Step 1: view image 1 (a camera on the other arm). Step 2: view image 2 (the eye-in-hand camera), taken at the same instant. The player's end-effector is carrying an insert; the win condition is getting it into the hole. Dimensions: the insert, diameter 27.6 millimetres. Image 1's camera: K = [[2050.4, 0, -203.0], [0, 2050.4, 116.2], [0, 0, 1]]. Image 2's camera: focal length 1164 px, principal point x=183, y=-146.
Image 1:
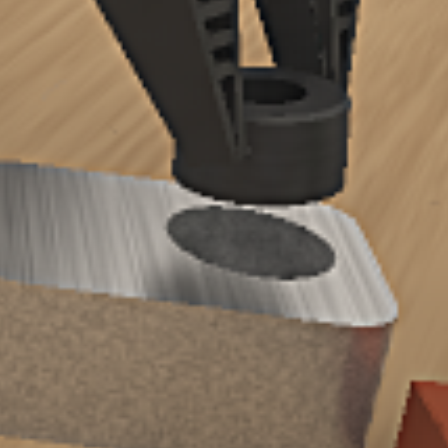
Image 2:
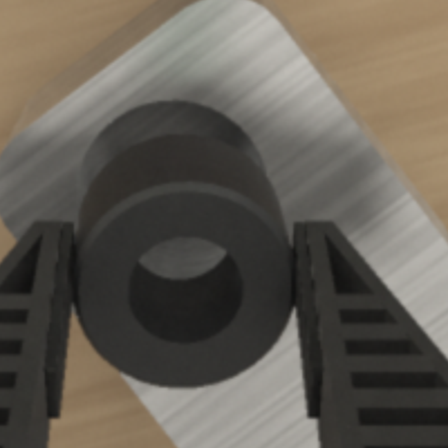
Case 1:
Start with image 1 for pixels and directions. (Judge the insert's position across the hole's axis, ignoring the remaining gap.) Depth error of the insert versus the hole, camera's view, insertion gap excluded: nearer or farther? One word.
nearer
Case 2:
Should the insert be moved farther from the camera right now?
Yes
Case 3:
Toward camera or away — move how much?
1 mm away from the camera.
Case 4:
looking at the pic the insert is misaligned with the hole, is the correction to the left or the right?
to the right
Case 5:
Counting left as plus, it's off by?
1 mm
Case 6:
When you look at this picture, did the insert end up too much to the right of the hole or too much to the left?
left
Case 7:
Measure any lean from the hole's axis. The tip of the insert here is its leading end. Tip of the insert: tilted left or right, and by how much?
Right by 8°
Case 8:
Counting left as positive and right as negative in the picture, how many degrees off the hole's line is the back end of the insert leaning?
8°
